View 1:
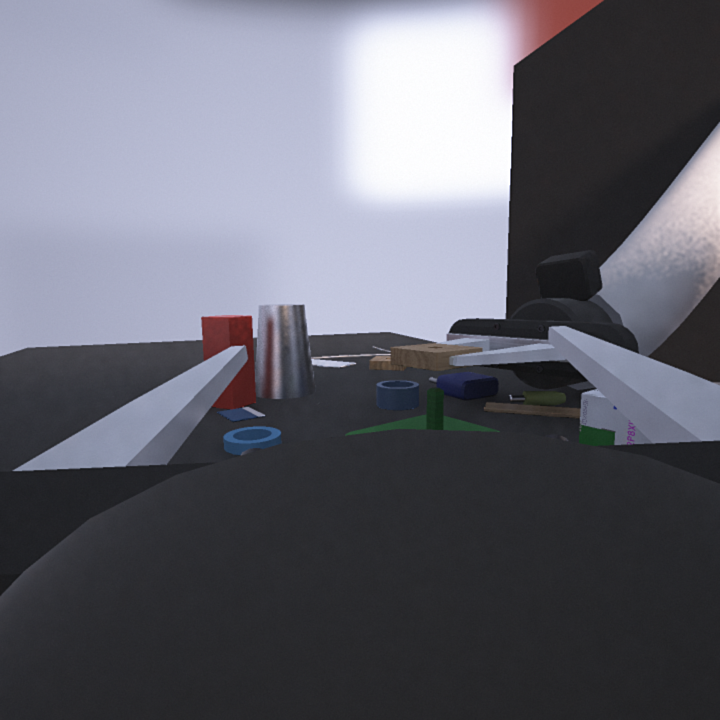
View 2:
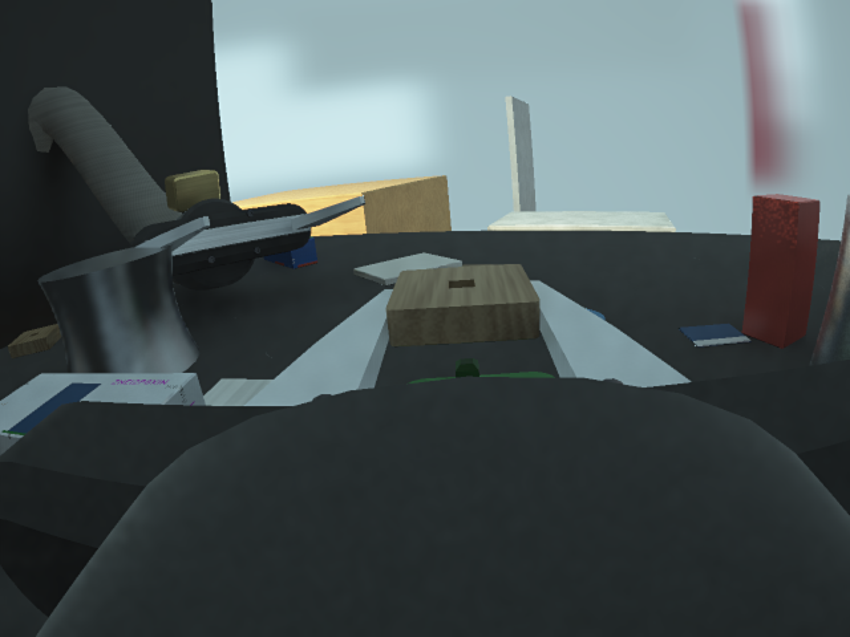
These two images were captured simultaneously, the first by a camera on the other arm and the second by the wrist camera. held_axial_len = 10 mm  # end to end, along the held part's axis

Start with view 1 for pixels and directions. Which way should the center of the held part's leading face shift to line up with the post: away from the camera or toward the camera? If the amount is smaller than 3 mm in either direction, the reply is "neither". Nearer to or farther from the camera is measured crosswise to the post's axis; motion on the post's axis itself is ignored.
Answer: neither
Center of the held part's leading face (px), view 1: [435, 364]
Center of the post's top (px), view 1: [435, 388]
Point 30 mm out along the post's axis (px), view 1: [435, 336]
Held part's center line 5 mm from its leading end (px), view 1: [435, 355]
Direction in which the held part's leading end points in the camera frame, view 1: [0.01, 0.99, 0.13]
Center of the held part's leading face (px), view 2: [463, 316]
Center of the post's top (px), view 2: [466, 361]
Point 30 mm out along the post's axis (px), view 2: [459, 261]
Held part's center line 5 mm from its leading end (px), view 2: [462, 300]
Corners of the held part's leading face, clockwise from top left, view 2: [403, 300], [521, 293], [541, 339], [389, 347]
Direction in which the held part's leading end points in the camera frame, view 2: [0.08, 0.94, 0.33]
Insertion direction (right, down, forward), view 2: [0.09, 0.95, 0.31]
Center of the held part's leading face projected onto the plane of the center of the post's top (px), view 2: [466, 361]
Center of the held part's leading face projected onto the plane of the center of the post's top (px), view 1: [435, 388]
